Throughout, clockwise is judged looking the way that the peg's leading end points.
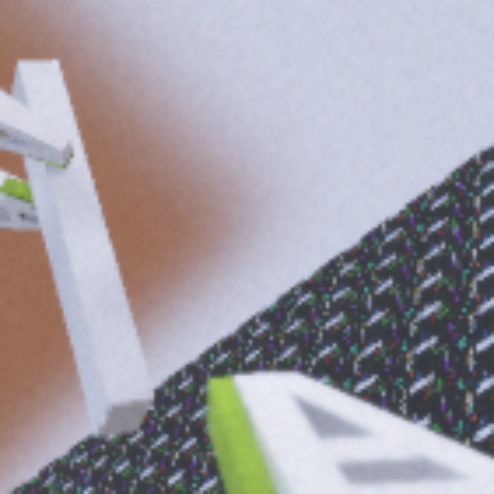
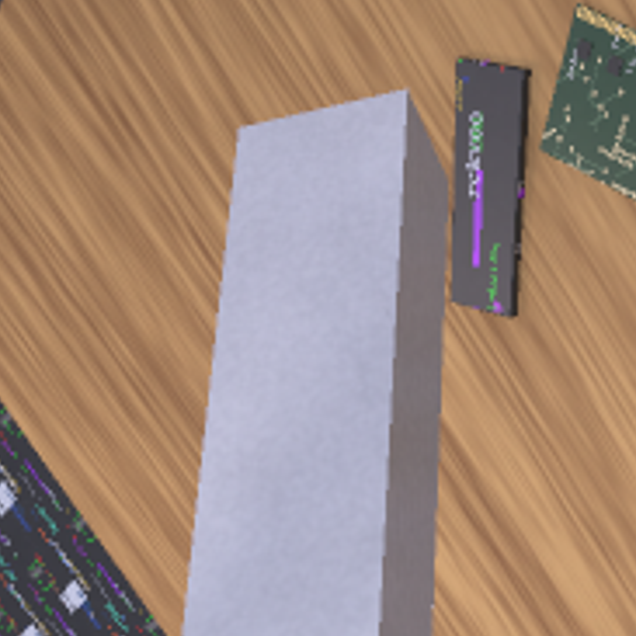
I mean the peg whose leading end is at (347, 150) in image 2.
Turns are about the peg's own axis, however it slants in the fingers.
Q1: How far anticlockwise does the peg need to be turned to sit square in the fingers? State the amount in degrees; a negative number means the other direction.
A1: -15
